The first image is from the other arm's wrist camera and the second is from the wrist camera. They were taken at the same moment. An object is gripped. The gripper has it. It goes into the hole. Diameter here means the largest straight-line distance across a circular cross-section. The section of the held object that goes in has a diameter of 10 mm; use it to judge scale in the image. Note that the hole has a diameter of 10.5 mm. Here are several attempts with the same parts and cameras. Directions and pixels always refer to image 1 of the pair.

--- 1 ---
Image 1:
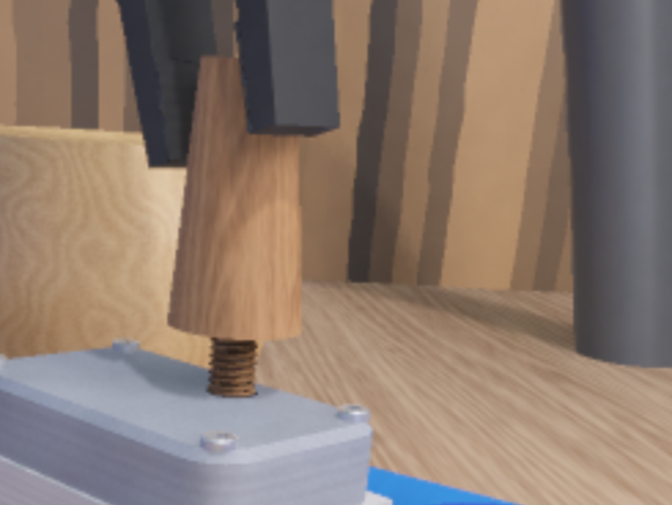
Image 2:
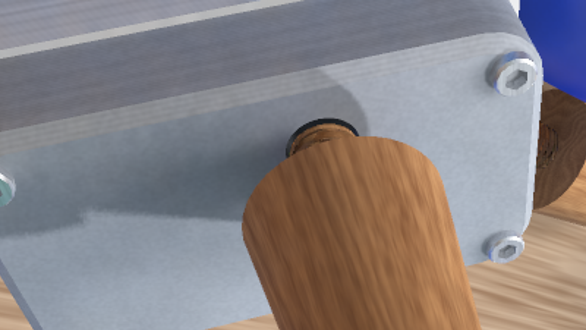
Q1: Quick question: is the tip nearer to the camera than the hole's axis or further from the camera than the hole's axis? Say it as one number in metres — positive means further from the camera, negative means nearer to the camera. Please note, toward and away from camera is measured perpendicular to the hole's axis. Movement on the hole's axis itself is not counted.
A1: -0.0001

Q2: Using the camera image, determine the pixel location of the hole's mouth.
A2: (231, 391)

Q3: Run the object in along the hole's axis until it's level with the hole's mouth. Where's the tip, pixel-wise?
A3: (231, 392)

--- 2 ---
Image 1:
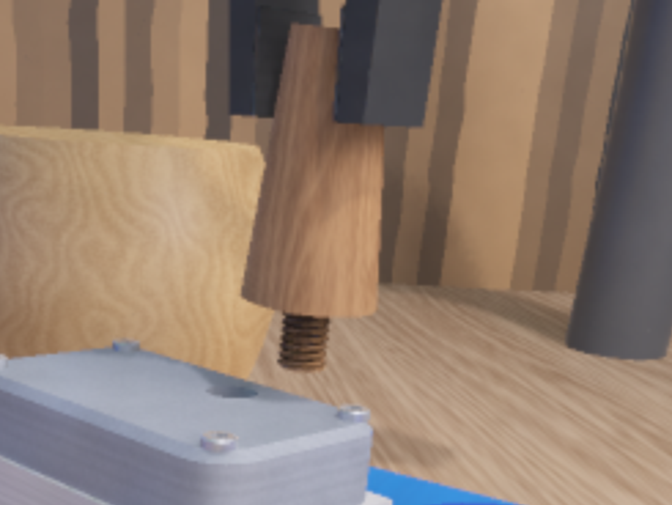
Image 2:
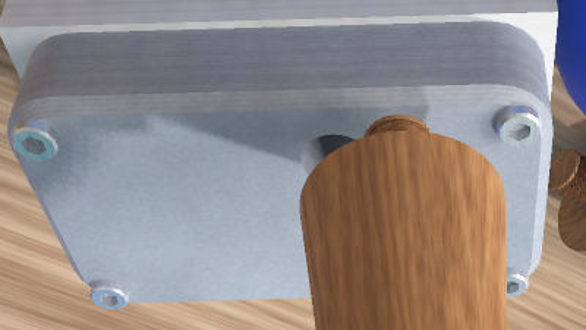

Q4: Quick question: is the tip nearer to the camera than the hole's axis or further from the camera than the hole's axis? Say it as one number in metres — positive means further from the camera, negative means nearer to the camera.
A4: 0.0000

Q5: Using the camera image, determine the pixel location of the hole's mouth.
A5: (231, 391)

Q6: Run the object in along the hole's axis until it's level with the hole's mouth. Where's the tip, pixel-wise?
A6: (298, 396)

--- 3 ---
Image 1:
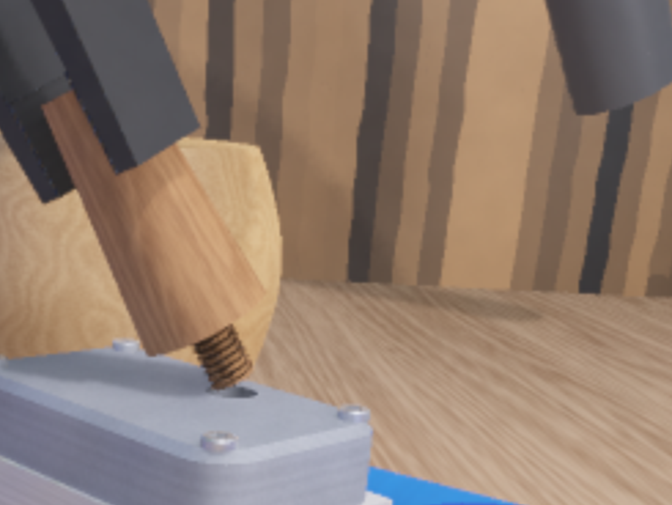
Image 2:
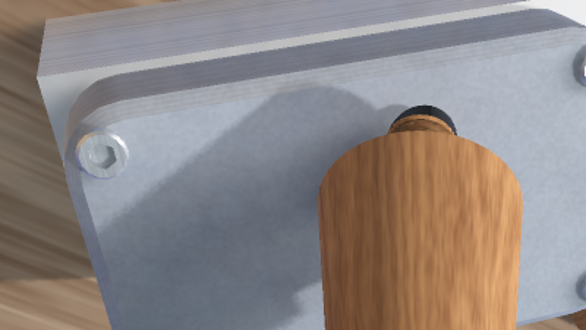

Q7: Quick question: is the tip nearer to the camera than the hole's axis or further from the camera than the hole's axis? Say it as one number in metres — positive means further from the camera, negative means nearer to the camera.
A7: 0.0014

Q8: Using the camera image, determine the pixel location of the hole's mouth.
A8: (231, 391)

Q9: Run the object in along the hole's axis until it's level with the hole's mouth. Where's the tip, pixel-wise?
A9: (233, 390)

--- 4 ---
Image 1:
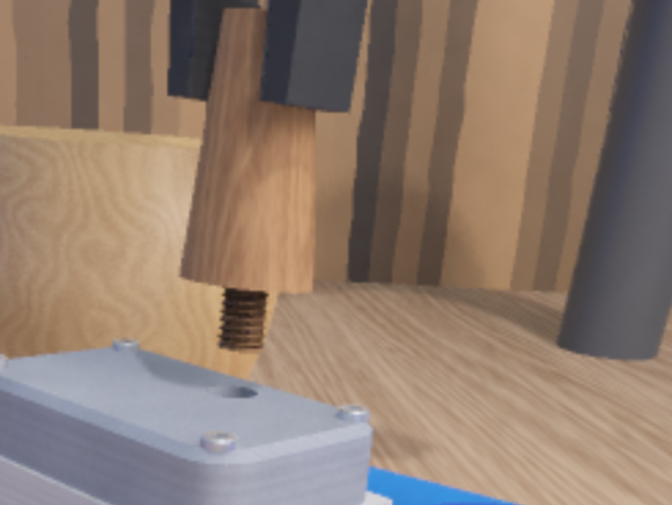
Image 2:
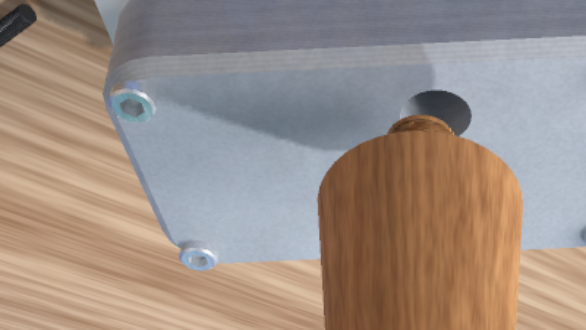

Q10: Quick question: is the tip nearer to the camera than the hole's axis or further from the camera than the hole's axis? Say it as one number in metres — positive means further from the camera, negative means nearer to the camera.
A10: 0.0041

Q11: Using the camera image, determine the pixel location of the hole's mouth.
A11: (231, 391)

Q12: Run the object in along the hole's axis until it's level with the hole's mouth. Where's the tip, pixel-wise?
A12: (238, 387)

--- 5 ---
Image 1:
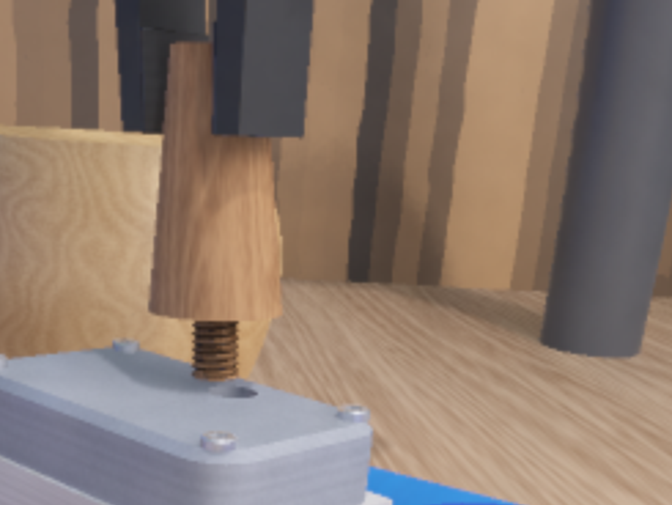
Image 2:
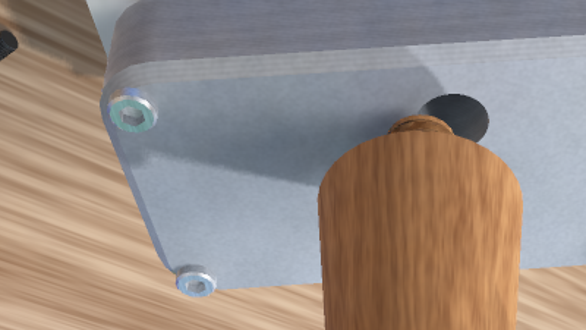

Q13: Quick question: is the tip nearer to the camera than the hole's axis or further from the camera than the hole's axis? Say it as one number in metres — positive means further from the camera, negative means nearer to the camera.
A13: 0.0028

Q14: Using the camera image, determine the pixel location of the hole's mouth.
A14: (231, 391)

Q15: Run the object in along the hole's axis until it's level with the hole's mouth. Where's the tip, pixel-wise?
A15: (214, 387)

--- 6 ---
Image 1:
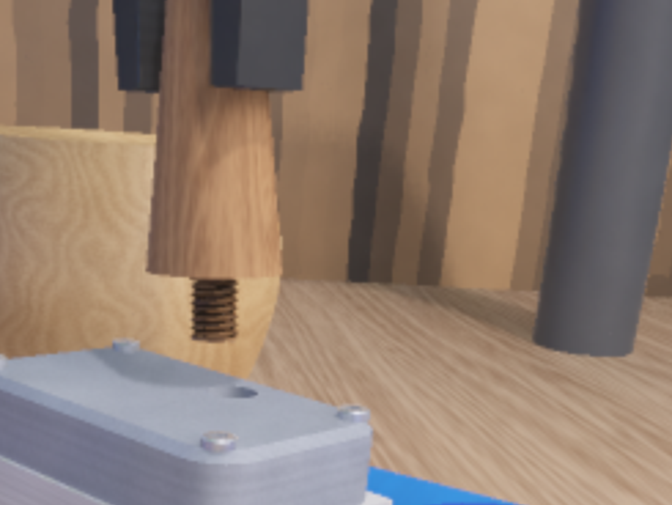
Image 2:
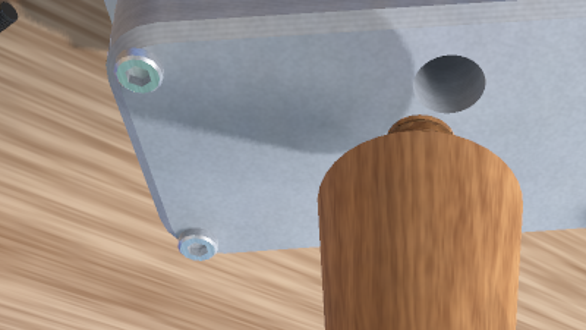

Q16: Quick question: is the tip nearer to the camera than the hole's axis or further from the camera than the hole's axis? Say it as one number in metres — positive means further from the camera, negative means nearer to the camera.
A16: 0.0028

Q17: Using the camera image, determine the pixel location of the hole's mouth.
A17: (231, 391)

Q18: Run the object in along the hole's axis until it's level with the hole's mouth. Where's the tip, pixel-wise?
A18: (212, 387)
